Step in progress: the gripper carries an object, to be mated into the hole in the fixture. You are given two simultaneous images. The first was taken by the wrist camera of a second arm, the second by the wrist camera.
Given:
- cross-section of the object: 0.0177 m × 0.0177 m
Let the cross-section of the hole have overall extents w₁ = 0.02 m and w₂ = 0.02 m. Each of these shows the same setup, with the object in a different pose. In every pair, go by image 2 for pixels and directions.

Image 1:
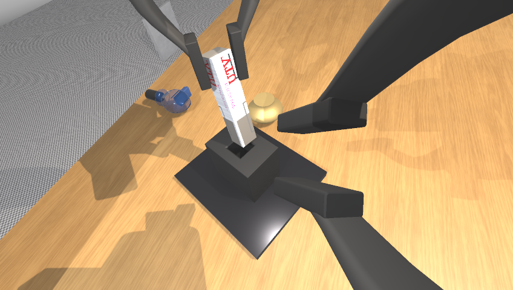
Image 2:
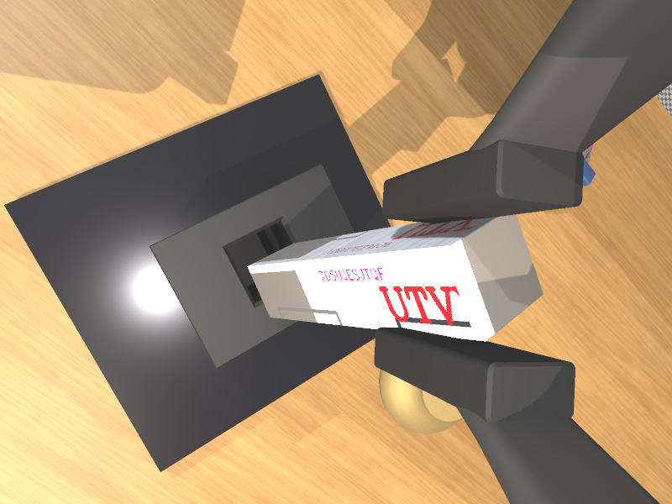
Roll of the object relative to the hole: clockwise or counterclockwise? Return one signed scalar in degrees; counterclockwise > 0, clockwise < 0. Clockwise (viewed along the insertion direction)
-3
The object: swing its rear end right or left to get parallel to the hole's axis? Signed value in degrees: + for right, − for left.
-13
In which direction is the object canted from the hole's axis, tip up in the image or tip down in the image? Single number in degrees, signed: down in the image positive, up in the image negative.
3
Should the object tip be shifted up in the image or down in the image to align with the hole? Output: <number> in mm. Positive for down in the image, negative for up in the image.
-6
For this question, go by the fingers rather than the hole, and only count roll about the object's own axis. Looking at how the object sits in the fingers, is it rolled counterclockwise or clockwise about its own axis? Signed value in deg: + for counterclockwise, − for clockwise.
28
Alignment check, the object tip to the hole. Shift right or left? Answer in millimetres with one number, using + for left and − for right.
3

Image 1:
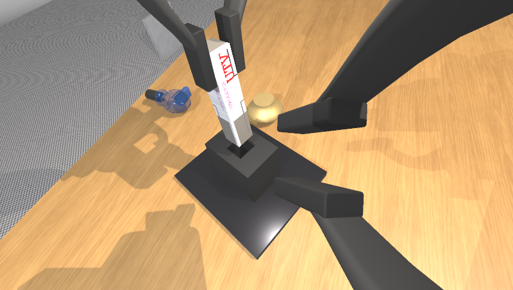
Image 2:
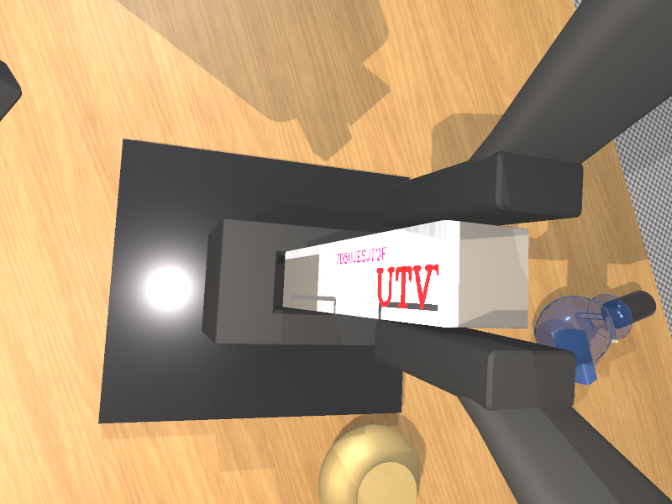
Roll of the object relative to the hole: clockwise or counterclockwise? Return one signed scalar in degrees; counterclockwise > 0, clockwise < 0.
0
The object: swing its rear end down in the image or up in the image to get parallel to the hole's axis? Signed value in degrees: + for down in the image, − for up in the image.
0
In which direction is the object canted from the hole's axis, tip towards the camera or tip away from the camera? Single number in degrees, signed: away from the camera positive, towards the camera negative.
-4
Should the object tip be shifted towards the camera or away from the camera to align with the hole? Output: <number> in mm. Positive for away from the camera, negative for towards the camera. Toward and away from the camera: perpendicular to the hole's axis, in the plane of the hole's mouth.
3
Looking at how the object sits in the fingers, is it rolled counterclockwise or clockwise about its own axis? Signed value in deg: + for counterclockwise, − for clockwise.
0
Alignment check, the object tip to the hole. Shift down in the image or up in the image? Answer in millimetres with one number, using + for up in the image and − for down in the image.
-1

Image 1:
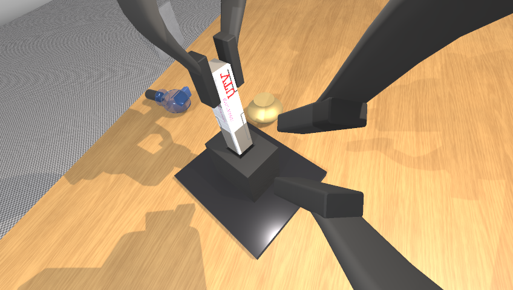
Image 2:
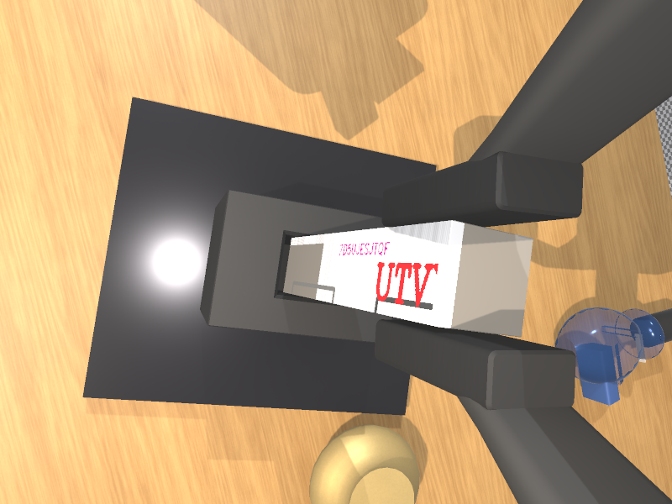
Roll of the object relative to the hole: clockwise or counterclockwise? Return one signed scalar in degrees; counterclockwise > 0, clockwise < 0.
-1
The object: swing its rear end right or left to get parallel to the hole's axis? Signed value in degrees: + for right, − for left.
-5
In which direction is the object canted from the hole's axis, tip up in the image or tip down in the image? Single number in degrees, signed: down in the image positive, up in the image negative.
-1
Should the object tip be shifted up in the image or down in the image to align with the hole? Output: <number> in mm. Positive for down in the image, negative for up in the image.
0
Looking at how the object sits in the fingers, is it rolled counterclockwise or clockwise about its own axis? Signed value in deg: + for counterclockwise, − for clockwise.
-5
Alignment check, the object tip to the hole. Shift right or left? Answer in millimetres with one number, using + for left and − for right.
0
